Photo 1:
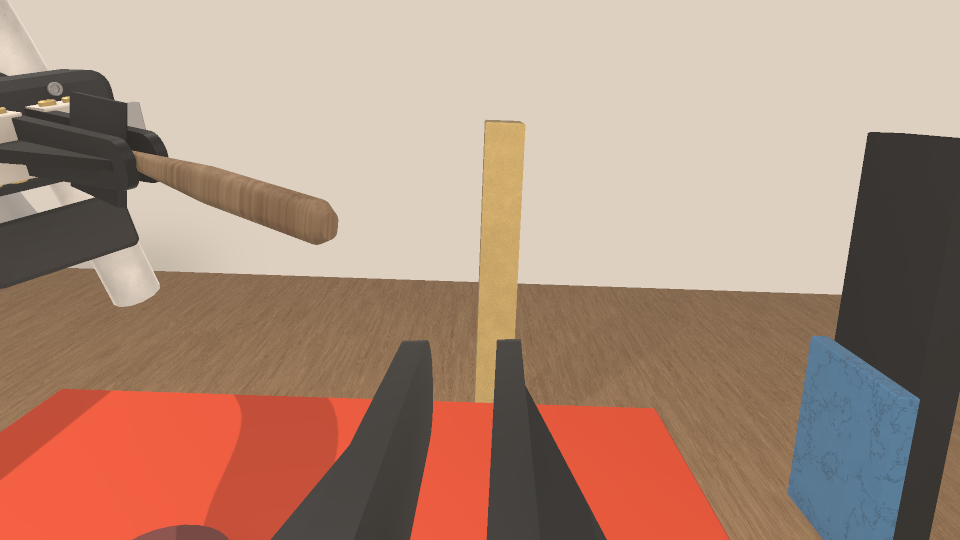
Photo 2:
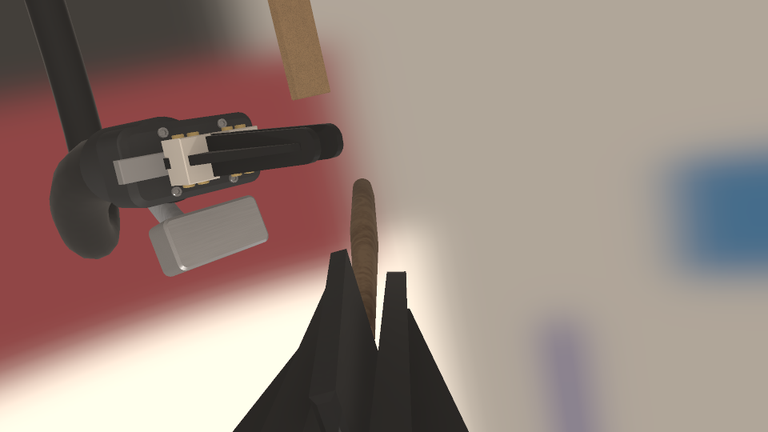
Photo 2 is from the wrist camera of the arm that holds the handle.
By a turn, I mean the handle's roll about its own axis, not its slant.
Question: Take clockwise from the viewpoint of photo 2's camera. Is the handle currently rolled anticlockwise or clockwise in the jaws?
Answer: Anticlockwise
